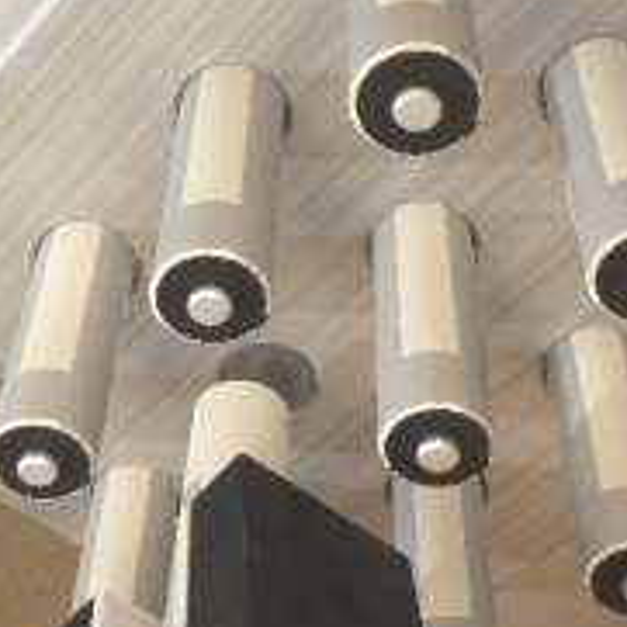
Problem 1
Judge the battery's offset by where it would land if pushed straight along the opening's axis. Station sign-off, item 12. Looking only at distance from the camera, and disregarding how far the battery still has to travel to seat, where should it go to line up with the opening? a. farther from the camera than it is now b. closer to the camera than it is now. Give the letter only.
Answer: a
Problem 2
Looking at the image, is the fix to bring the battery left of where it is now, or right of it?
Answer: The fix is to bring it right.
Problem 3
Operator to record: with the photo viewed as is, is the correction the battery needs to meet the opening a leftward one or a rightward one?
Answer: Rightward
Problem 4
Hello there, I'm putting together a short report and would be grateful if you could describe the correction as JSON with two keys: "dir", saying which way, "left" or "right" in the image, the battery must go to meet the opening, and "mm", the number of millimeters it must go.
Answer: {"dir": "right", "mm": 2.7}
